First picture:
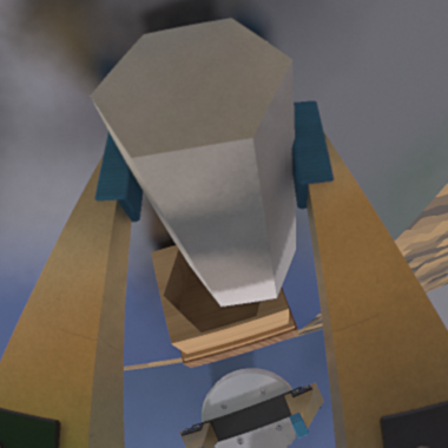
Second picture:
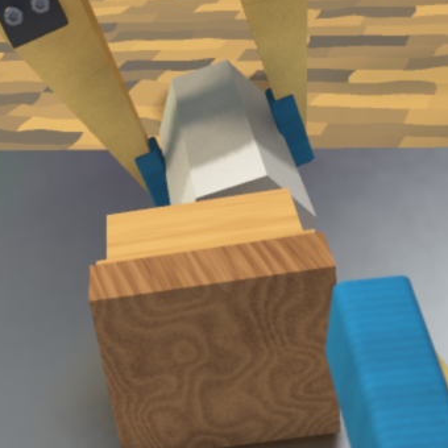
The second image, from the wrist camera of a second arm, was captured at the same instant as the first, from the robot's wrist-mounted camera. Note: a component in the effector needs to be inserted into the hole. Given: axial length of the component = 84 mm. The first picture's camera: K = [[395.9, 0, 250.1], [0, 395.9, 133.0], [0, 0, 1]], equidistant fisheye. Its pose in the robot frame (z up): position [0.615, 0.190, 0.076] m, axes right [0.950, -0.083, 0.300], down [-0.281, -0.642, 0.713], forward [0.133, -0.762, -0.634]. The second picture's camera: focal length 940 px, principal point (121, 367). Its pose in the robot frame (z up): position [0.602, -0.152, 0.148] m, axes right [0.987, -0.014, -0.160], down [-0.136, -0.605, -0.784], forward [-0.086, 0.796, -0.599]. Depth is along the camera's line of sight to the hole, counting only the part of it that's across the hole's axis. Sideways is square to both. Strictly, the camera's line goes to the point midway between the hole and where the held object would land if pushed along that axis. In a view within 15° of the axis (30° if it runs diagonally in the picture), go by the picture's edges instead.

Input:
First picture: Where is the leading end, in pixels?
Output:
(242, 258)
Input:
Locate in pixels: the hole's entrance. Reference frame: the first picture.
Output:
(215, 280)
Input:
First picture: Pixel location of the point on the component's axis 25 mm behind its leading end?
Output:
(232, 227)
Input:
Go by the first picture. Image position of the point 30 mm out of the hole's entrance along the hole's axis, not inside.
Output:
(199, 249)
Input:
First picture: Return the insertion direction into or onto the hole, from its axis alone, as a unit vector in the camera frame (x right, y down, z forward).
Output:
[0.08, 0.64, 0.76]
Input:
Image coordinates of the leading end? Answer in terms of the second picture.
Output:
(247, 239)
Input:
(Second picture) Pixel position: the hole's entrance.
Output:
(205, 269)
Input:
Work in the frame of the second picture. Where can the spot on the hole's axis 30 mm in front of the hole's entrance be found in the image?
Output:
(196, 212)
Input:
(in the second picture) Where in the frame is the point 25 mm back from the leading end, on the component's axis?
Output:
(235, 195)
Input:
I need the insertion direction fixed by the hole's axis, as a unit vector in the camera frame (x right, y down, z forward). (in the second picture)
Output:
[0.01, 0.61, -0.80]
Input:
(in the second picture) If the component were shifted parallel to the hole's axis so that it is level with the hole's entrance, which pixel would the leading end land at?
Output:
(253, 263)
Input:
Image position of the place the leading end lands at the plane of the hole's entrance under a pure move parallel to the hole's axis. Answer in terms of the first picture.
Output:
(246, 270)
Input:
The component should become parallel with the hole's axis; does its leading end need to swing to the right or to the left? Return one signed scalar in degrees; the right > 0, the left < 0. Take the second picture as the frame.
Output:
-1.0
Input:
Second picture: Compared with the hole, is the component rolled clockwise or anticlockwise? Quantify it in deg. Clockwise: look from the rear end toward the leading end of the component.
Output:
9.9 degrees clockwise
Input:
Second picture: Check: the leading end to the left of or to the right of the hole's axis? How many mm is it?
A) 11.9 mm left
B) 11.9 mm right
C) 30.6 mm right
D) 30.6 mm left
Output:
B
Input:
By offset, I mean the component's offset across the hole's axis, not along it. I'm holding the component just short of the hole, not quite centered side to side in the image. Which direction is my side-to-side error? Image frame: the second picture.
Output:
Rightward.
